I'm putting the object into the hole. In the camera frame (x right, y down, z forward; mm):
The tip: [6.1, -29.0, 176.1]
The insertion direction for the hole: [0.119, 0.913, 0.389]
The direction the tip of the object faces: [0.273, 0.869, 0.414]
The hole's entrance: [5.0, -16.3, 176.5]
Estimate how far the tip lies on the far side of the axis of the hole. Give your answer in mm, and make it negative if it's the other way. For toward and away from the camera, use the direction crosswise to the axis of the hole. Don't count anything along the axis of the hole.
+4.6
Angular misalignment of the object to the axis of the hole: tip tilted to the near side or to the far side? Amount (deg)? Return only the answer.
2° to the far side
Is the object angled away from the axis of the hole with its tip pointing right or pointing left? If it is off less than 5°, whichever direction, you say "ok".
Right
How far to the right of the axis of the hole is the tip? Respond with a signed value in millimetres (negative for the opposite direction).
+2.5
